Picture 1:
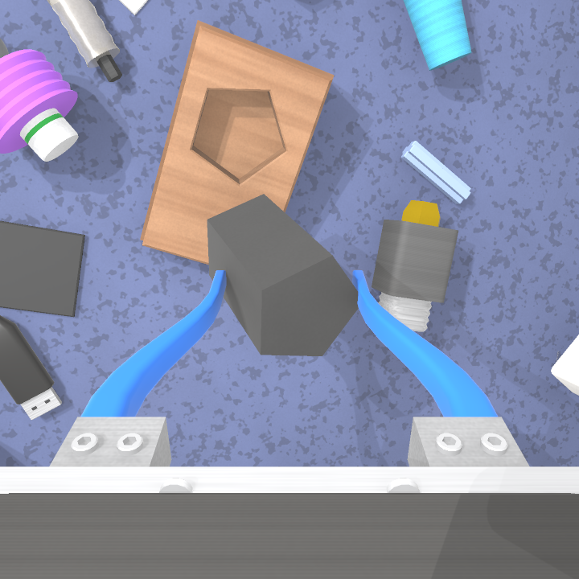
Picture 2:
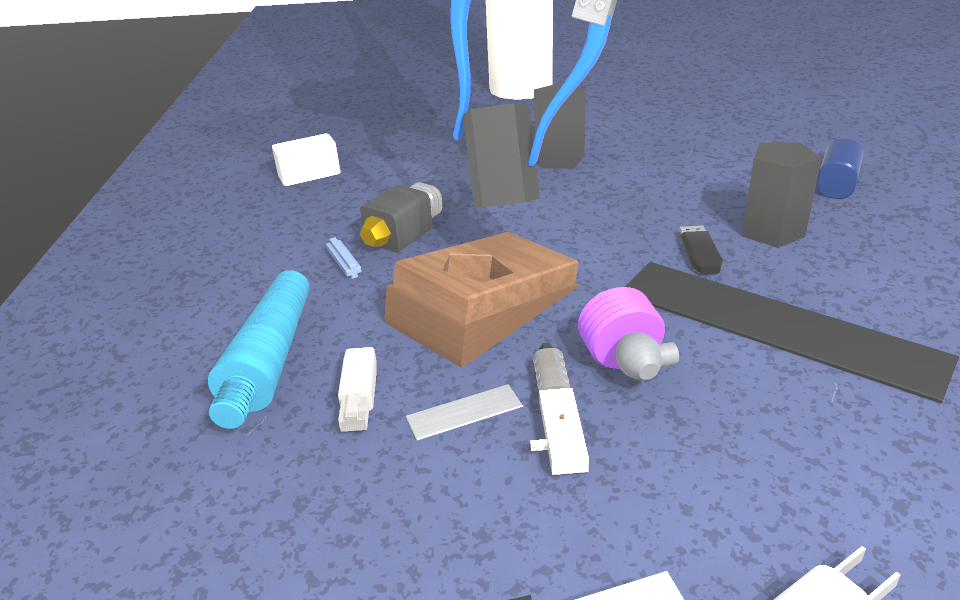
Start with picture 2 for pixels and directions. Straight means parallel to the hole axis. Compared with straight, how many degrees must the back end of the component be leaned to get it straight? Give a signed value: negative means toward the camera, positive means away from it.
-15°
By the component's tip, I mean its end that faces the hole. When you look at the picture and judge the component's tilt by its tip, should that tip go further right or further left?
The tip should go further left.
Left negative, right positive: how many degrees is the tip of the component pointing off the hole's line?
14°
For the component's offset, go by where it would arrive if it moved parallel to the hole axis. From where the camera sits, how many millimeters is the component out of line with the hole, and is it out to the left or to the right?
12 mm, to the right
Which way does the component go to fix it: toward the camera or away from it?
Toward the camera, 34 mm.
